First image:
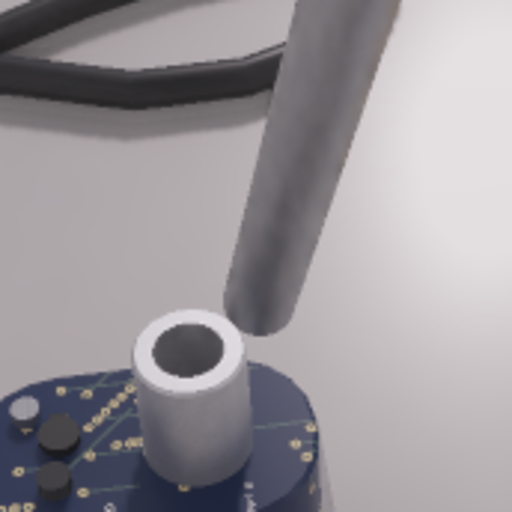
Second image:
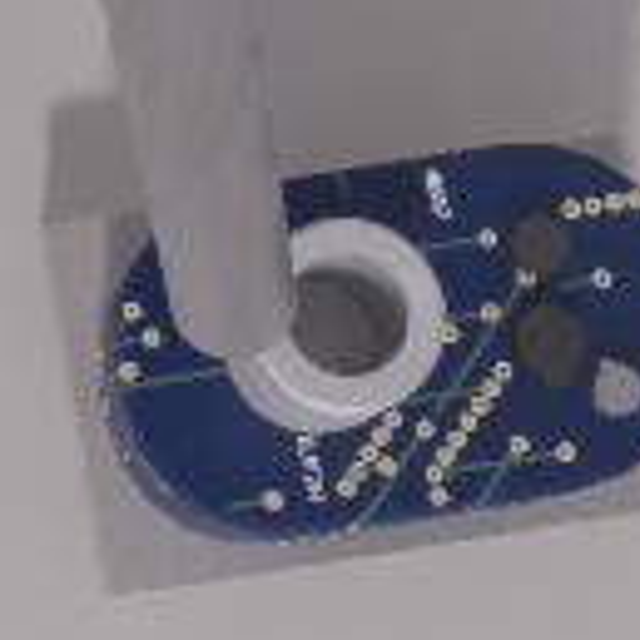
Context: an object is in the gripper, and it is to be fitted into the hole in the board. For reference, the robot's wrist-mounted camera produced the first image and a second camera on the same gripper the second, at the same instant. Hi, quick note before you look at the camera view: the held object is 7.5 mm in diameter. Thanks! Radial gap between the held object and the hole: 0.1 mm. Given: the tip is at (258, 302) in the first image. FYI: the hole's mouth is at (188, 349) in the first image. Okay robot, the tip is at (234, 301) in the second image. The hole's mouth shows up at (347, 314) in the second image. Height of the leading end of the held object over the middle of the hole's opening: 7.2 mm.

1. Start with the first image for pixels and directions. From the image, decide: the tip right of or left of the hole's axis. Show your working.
Tip at (258, 302), hole at (188, 349)
Gap along the axis ≈ 7.2 mm
Pushed straight in, it lands at (262, 349)
Its miss has a component of 73.3 px right
Scale that way ≈ 9.49 px/mm
Offset = 73.3 / 9.49 = 7.7 mm
So: right
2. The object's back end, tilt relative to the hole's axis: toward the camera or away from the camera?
toward
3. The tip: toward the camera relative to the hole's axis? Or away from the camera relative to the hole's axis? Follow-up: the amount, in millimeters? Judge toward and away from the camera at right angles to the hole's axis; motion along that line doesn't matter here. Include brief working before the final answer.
Tip at (258, 302), hole at (188, 349)
Gap along the axis ≈ 7.2 mm
Pushed straight in, it lands at (262, 349)
Its miss has a component of 6.2 px toward the camera
Scale that way ≈ 7.13 px/mm
Offset = 6.2 / 7.13 = 0.9 mm
So: toward, 0.9 mm
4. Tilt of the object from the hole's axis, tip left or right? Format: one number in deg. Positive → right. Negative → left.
-7
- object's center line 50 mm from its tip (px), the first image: (333, 49)
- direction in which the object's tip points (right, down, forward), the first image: [-0.14, 0.48, 0.87]
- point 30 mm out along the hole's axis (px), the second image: (431, 247)
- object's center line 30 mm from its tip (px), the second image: (185, 42)
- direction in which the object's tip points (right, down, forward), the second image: [0.21, 0.55, 0.81]
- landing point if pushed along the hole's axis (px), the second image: (221, 316)
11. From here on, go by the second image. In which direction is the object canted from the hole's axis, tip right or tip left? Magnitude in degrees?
right, 10°
